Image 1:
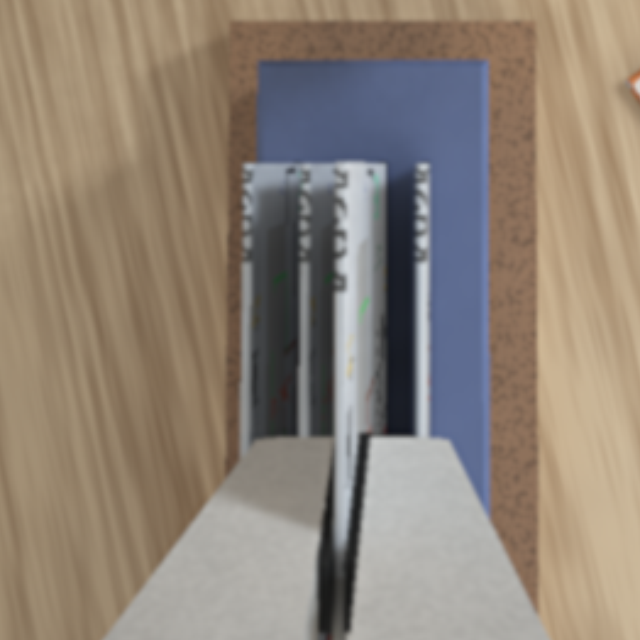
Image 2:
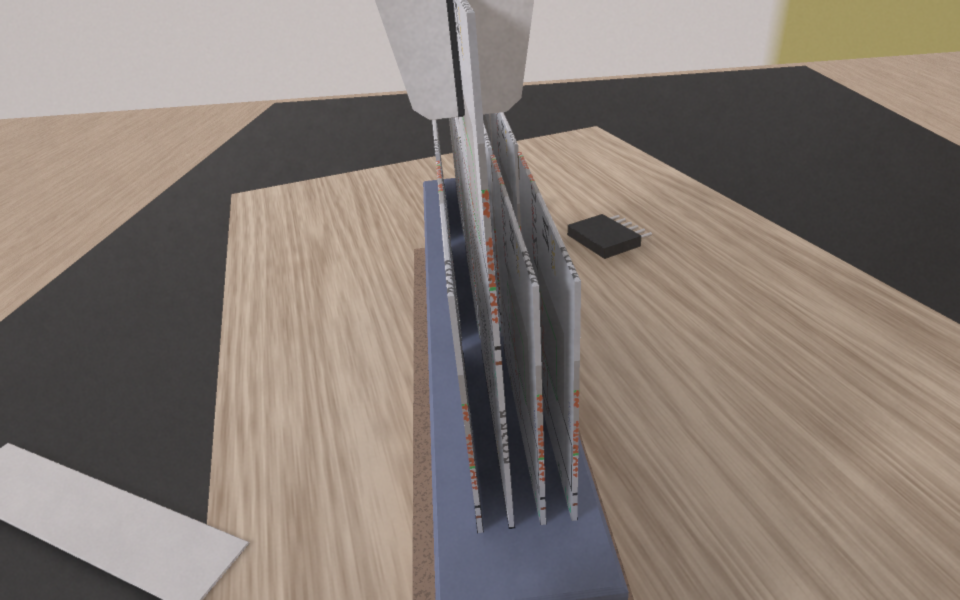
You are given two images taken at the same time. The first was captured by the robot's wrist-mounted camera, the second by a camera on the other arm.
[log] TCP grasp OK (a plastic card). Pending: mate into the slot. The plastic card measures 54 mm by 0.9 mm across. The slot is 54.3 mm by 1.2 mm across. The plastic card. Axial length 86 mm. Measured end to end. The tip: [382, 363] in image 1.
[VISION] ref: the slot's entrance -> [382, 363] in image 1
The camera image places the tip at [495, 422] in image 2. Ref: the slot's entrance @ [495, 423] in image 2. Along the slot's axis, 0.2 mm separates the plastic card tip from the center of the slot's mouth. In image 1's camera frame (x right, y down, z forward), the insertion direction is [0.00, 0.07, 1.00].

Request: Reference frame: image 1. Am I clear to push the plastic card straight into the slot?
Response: Yes. It's lined up and straight, so push it straight in.
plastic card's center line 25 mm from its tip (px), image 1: [374, 393]
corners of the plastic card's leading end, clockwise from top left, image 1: [379, 173], [386, 173], [385, 557], [378, 557]
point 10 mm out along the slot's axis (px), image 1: [379, 374]
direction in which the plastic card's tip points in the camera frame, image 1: [0.00, 0.07, 1.00]
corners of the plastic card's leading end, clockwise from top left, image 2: [482, 352], [485, 352], [513, 520], [508, 521]
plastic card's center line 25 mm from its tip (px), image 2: [486, 331]
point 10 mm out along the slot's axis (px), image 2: [492, 389]
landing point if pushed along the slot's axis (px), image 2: [495, 423]
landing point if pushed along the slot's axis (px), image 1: [382, 363]
